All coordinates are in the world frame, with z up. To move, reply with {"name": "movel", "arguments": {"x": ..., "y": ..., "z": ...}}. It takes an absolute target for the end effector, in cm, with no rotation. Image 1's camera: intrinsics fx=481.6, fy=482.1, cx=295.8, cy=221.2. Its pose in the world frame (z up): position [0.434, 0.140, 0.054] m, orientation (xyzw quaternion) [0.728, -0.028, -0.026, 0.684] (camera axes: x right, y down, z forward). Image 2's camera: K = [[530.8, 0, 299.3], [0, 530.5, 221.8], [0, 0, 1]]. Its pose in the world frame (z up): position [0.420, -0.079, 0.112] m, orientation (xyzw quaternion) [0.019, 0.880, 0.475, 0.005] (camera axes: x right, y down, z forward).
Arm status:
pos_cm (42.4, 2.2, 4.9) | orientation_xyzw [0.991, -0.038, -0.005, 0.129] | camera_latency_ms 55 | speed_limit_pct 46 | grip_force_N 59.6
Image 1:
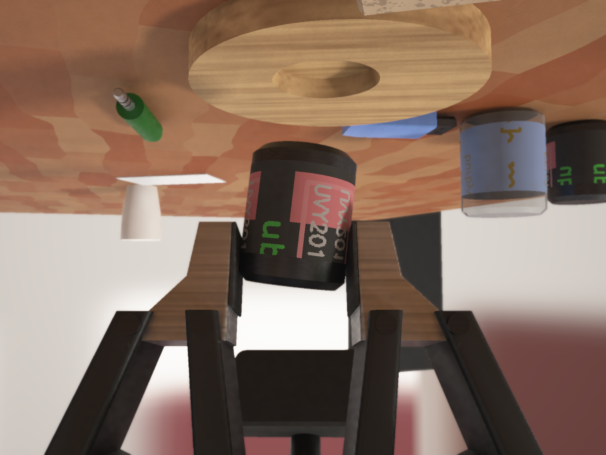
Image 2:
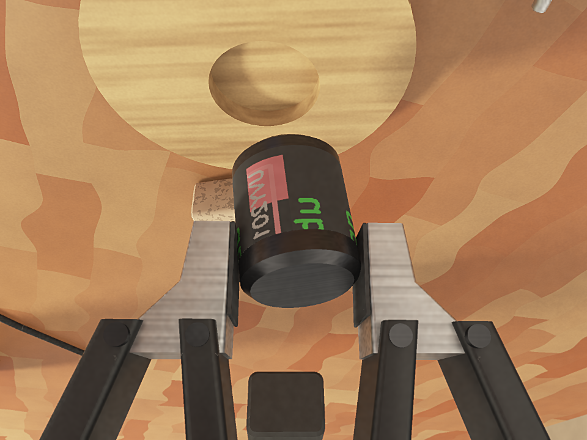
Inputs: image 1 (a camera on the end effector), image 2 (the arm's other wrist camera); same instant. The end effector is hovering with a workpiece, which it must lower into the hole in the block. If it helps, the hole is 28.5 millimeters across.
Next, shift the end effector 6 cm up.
{"name": "movel", "arguments": {"x": 42.4, "y": 2.2, "z": 10.9}}
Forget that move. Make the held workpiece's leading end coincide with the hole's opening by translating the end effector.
{"name": "movel", "arguments": {"x": 42.9, "y": 1.6, "z": 2.8}}
